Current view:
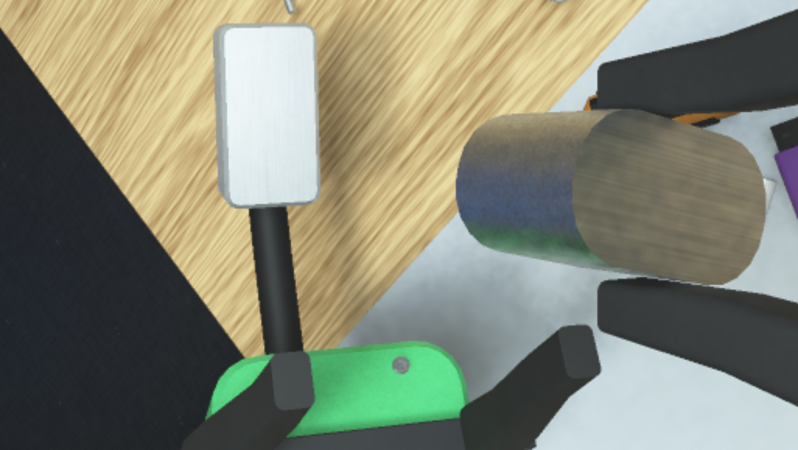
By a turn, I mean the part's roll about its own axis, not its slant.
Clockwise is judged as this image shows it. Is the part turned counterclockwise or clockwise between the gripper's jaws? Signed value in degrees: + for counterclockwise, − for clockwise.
-11
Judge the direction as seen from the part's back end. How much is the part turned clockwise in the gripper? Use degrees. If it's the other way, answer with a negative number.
11
